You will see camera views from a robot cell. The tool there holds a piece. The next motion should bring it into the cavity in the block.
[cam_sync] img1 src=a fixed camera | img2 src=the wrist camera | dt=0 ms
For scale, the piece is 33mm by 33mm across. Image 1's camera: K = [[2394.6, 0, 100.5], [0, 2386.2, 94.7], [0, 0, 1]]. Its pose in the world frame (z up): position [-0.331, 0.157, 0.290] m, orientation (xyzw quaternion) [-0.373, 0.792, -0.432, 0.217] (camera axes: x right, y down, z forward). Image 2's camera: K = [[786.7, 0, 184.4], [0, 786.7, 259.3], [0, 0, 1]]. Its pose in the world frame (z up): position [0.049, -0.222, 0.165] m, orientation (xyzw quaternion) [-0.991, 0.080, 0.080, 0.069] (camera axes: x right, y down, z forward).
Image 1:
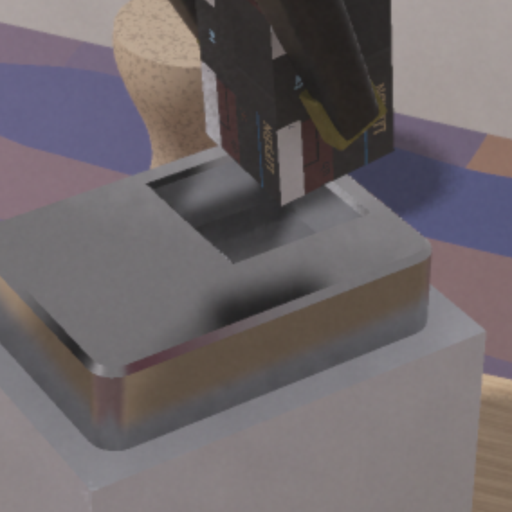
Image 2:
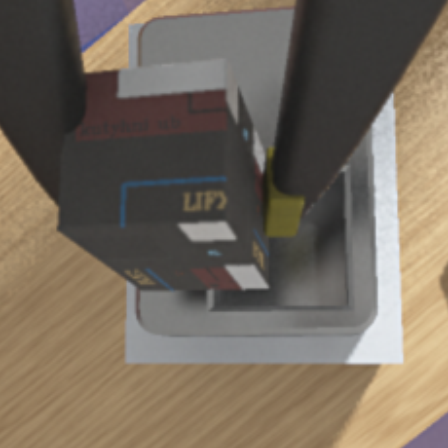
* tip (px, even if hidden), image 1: (299, 144)
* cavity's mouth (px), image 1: (256, 198)
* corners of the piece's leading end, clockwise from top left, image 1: (210, 135), (316, 86), (391, 152), (282, 205)
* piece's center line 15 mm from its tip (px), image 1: (297, 97)
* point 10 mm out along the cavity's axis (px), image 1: (257, 165)
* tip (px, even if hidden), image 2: (206, 228)
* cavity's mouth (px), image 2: (278, 238)
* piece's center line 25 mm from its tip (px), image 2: (182, 197)
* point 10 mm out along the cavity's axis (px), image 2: (276, 233)
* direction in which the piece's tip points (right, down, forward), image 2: [0.24, 0.25, 0.94]
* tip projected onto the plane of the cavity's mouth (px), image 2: (218, 242)
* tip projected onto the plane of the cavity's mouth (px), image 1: (297, 230)
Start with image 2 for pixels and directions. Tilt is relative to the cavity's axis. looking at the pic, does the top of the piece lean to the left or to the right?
left
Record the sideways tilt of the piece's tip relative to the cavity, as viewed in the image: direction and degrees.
Right, 4°
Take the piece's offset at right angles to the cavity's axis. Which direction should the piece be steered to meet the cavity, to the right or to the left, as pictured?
It should be steered to the right.
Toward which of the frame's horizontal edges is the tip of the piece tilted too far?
Toward the bottom edge
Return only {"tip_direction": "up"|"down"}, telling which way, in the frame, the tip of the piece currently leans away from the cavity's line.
{"tip_direction": "down"}
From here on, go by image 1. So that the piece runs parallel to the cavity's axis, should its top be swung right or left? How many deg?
4° right
